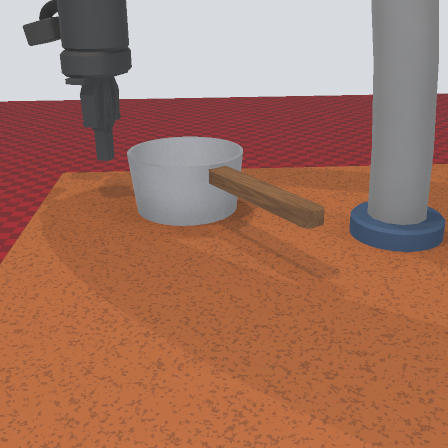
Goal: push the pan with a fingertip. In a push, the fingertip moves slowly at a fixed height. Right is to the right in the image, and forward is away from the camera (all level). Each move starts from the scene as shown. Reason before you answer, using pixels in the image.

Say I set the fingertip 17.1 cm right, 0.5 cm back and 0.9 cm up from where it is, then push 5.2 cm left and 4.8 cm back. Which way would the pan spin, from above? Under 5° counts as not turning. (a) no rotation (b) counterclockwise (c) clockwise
Center of mass: (191, 187)
Path: (250, 151) to (204, 163)
The line of the push goes through the center of mass.
That leaves almost no lever to turn it.
Answer: a

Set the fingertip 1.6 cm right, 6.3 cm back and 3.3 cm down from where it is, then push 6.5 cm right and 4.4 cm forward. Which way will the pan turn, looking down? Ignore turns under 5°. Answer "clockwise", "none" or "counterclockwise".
Center of mass: (191, 187)
Path: (112, 203) to (174, 189)
Looking along the push, its line passes 5.2 cm left of the center of mass.
Pushing on the left turns it clockwise.
Answer: clockwise

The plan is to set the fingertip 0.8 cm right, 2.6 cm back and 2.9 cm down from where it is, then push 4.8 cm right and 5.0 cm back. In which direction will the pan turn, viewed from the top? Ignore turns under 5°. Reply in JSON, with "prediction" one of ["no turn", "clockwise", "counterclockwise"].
Center of mass: (191, 187)
Path: (110, 189) to (147, 203)
Looking along the push, its line passes 4.1 cm right of the center of mass.
Pushing on the right turns it counterclockwise.
Answer: {"prediction": "counterclockwise"}

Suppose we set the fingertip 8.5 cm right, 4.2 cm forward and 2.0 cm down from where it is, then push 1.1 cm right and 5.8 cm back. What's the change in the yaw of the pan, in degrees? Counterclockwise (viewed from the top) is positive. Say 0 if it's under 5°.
Center of mass: (191, 187)
Path: (180, 164) to (186, 178)
Looking along the push, its line passes 0.1 cm left of the center of mass.
That leaves almost no lever to turn it.
Answer: 0
